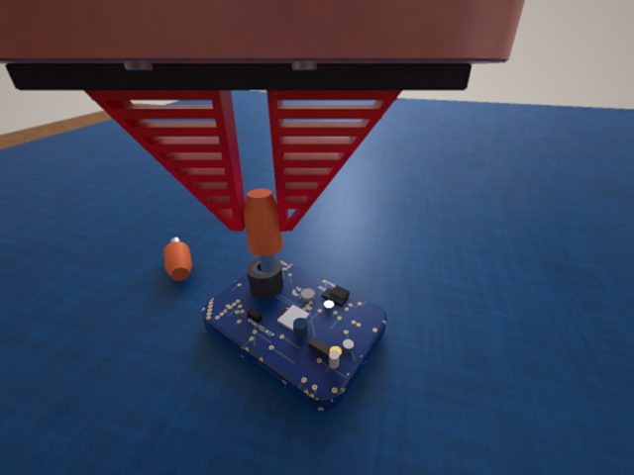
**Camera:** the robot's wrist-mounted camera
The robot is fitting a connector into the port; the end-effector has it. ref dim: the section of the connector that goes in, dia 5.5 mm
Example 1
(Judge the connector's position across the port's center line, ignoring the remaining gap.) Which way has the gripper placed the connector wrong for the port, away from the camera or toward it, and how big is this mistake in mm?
Toward the camera, 12.0 mm.
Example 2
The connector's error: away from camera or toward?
Toward the camera.
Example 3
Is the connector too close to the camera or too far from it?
Too close
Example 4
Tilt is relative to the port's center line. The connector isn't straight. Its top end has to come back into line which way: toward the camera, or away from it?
toward
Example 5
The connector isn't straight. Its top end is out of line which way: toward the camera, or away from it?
away
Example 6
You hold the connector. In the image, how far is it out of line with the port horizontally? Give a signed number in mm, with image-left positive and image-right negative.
-1.7 mm
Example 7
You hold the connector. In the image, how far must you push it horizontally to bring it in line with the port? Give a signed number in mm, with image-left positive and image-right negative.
+1.7 mm
